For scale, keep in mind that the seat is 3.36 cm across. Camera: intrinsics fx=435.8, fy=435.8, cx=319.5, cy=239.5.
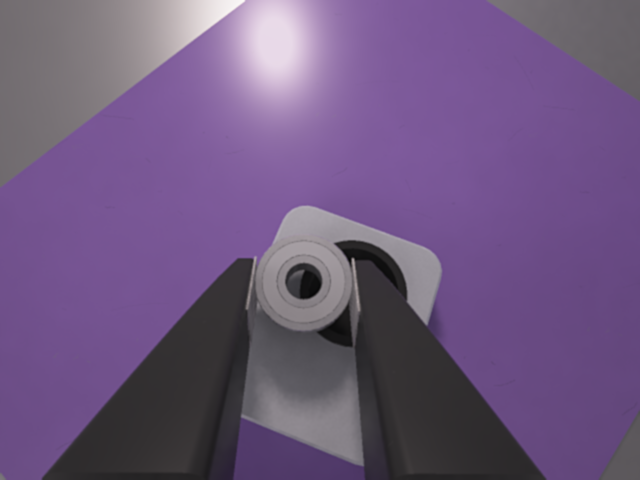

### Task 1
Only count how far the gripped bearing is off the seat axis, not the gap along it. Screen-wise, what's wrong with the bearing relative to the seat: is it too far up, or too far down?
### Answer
It's too far up on the screen.
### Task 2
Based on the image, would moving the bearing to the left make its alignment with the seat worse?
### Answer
Yes
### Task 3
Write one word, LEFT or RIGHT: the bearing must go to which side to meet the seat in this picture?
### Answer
RIGHT
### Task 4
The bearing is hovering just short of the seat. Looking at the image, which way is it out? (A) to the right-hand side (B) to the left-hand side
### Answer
B
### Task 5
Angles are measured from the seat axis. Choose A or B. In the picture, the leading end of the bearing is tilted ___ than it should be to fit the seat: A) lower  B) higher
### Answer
B
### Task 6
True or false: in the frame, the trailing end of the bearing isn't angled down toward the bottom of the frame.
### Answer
False
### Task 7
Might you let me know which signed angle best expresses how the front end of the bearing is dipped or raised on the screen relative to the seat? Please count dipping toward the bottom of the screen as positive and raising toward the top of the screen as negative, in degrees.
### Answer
-4°
